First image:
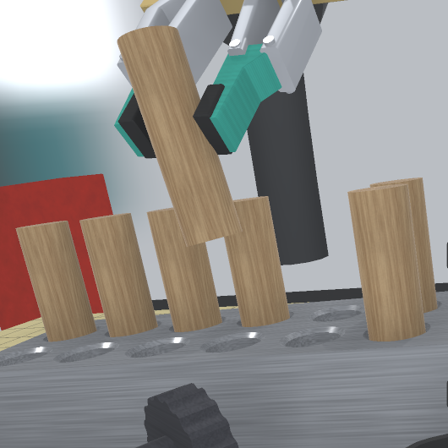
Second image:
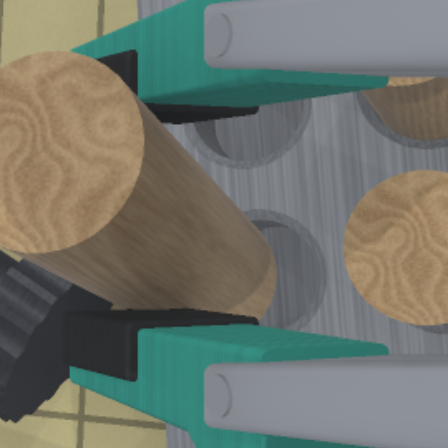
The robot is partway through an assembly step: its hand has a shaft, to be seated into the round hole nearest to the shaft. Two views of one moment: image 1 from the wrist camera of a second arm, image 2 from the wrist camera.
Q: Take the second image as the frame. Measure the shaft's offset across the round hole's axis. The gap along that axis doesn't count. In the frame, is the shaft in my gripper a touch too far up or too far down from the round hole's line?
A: down
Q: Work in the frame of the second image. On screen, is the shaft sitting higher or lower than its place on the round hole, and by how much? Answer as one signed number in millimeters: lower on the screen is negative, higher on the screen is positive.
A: -1 mm
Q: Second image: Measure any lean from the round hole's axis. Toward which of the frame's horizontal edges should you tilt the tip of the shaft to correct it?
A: Toward the top edge
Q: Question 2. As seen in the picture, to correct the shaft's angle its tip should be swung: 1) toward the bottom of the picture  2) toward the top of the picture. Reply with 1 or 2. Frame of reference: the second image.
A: 2
